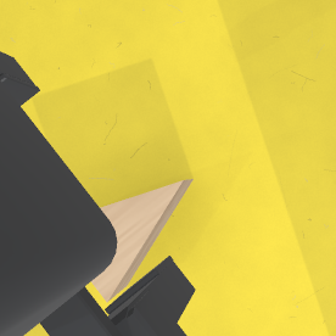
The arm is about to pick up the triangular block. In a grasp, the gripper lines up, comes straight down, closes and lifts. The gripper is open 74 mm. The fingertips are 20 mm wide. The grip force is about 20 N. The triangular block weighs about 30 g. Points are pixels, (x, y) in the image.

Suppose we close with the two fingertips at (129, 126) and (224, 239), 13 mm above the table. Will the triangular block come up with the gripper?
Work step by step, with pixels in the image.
Way in: clear.
The fingers overlap it by 24 mm from their tips.
Width at the pads: 10 mm
Once gripped, the pads press on it about 20° from head-on.
Weight: about 30 g
Center of mass: (123, 231), 32 mm horizontally from the middle of where it's gripped
The pads can hold that.
Answer: Yes
